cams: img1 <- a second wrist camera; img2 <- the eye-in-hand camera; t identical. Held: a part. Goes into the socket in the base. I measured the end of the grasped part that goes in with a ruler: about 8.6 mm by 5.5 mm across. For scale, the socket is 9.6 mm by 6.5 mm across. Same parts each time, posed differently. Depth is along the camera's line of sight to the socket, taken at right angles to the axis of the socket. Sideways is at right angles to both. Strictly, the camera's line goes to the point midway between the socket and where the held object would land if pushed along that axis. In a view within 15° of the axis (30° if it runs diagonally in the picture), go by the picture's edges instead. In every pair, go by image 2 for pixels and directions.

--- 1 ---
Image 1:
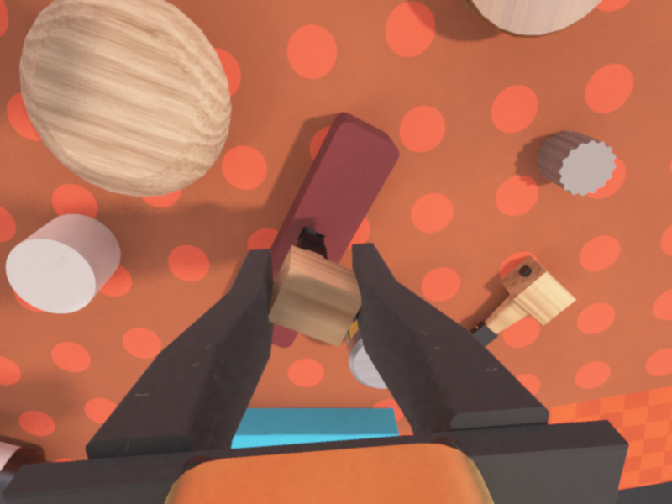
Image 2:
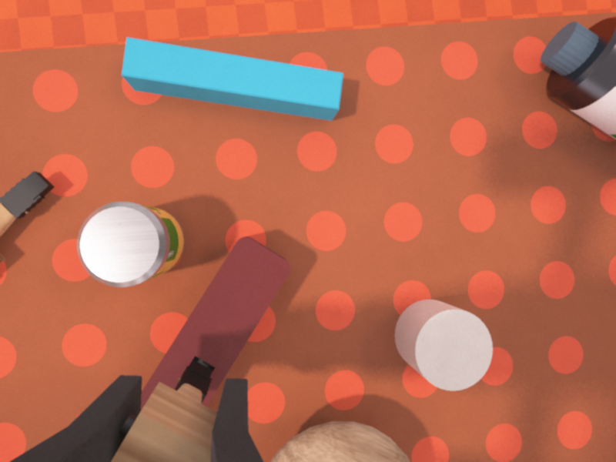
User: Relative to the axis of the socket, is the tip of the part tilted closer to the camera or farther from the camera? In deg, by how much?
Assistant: closer, 5°

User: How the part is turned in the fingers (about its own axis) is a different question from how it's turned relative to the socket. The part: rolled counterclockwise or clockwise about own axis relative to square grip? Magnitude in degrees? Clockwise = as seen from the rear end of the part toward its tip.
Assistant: clockwise, 27°

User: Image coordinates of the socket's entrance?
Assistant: [200, 368]

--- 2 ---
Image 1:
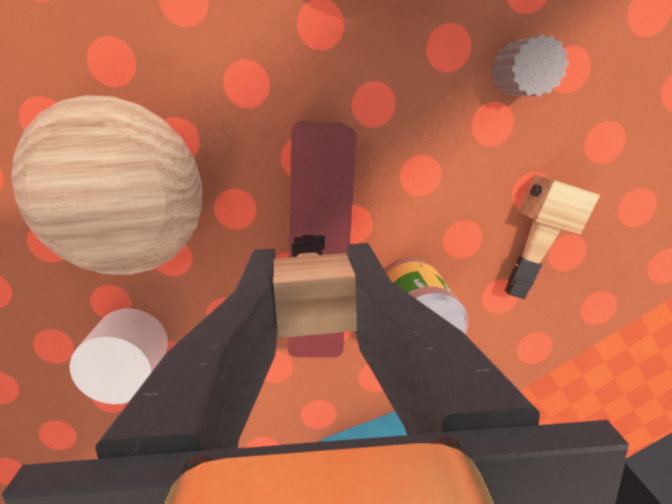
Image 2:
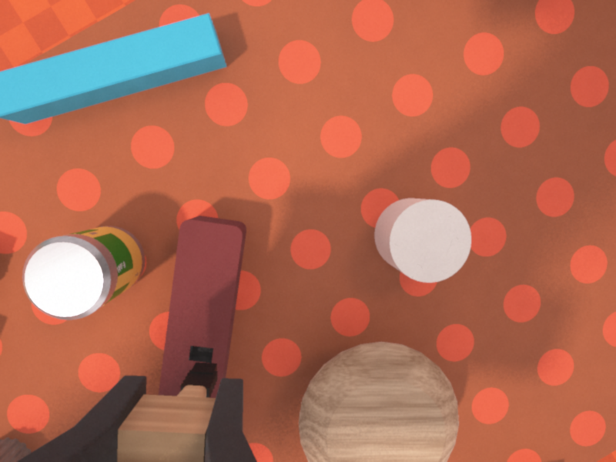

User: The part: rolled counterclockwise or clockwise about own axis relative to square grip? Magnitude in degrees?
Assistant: 0°

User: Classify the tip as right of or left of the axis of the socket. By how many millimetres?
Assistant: right, 4.4 mm

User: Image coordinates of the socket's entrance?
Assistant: [201, 354]

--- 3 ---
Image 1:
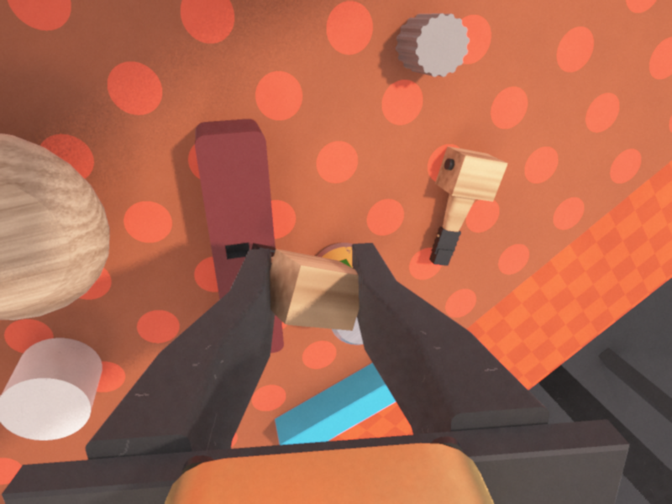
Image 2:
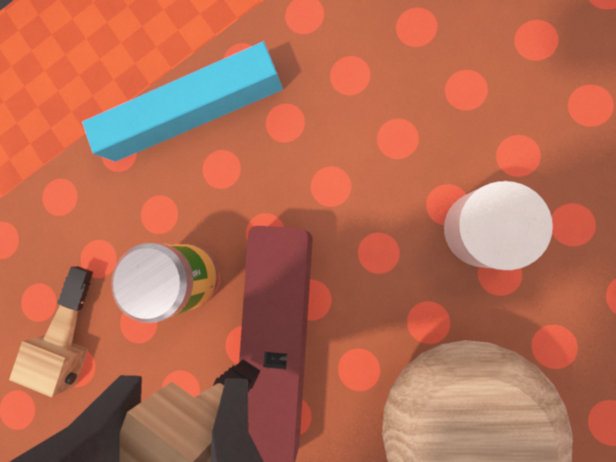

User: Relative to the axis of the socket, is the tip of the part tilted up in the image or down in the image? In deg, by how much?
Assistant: up, 9°

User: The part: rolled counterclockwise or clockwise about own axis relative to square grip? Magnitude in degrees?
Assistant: clockwise, 20°

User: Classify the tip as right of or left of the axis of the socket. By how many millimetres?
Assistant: left, 8.9 mm

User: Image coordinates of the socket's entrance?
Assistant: [275, 360]

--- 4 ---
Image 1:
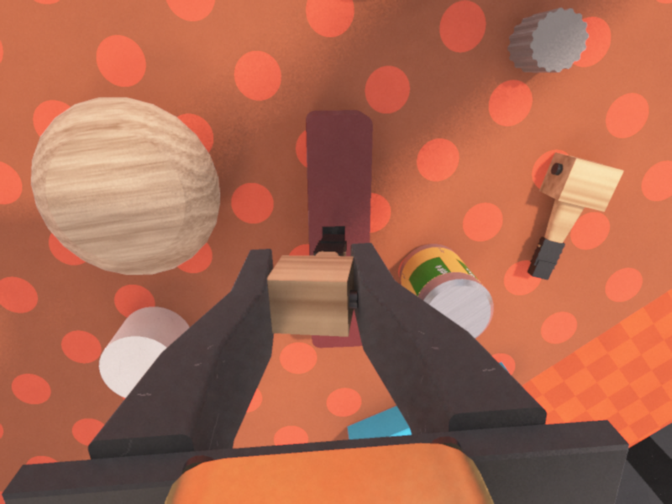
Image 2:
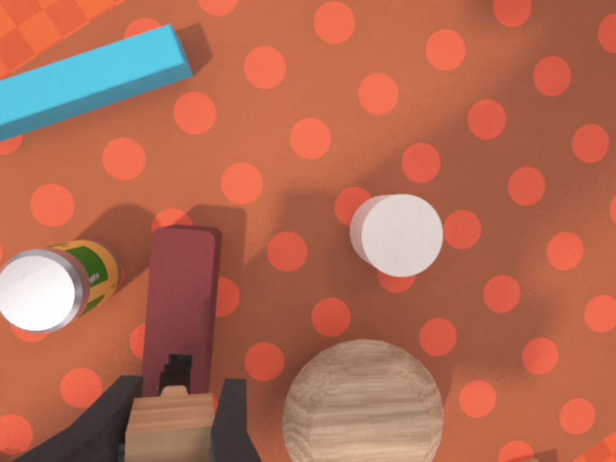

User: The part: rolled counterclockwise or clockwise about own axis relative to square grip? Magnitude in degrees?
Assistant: 0°

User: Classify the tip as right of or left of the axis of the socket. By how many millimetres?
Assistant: 0.0 mm

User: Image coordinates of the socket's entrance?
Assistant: [180, 362]

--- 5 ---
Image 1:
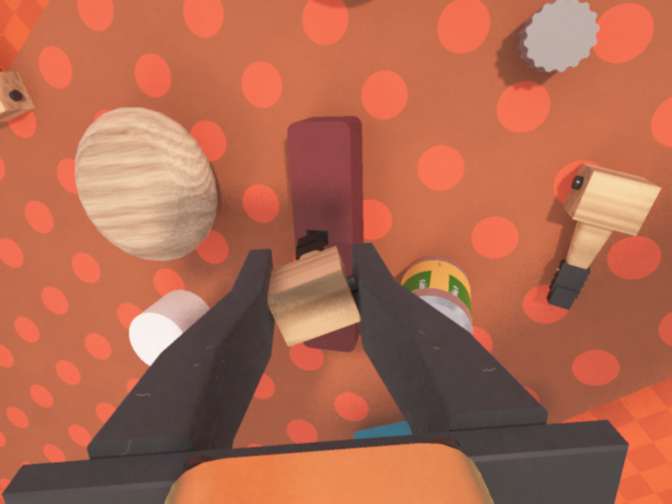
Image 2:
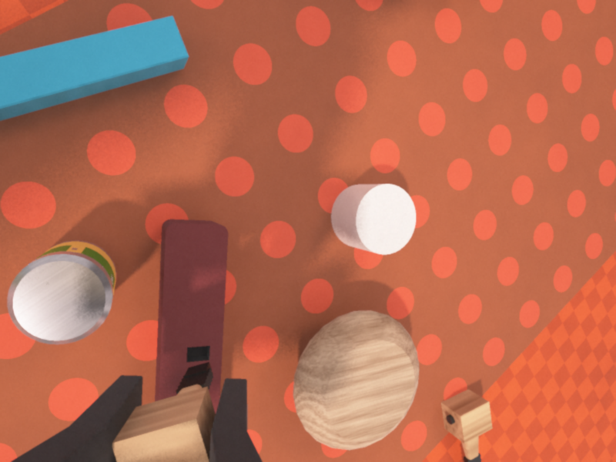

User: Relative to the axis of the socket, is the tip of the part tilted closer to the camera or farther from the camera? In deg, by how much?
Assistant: farther, 7°

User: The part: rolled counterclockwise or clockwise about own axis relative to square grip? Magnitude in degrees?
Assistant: counterclockwise, 18°

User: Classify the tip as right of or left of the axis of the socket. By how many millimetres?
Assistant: left, 1.4 mm

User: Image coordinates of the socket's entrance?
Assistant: [198, 353]

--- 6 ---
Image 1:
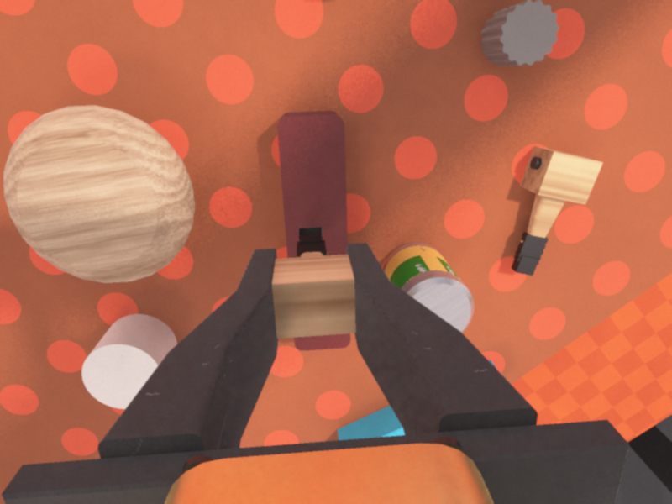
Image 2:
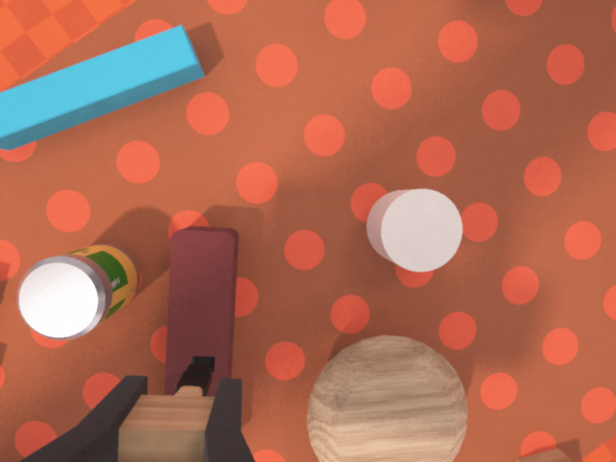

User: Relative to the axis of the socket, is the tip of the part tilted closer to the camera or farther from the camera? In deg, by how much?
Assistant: 0°

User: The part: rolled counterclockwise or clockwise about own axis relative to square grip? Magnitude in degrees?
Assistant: 0°

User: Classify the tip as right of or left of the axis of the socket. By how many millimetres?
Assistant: 0.0 mm

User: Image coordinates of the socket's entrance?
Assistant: [203, 363]
